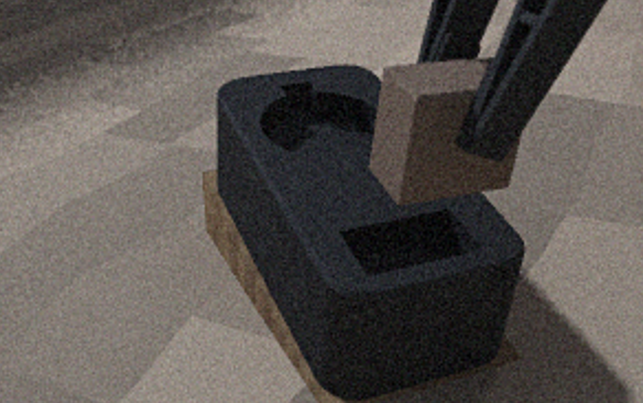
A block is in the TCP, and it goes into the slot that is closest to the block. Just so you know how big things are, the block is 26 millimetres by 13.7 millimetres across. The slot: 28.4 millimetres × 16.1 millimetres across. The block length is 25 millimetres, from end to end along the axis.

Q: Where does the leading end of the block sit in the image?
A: [438, 180]

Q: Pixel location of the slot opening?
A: [411, 240]

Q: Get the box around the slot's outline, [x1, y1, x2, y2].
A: [338, 208, 483, 276]

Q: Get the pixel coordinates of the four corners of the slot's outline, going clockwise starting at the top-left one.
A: [338, 231], [449, 208], [483, 249], [368, 276]

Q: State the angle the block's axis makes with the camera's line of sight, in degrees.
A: 58°

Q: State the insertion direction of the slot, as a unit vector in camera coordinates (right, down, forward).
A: [-0.09, 0.83, 0.56]

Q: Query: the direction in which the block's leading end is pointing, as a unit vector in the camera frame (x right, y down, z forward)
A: [-0.12, 0.84, 0.53]

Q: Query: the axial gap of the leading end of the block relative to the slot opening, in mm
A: 19.2 mm

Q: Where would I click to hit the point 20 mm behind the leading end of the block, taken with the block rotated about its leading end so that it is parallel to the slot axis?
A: [452, 96]

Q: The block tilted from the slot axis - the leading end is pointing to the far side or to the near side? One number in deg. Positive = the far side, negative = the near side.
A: -2

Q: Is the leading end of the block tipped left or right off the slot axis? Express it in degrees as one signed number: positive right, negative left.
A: -2

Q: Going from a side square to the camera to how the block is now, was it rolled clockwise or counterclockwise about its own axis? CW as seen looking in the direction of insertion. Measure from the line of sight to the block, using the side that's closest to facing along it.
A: counterclockwise

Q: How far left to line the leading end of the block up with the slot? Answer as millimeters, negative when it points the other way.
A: 3.9

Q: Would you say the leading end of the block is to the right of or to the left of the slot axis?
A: right

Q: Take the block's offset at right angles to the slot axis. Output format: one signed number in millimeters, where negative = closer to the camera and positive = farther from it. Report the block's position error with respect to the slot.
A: -3.1

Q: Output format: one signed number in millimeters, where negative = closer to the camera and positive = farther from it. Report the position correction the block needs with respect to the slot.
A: 3.1
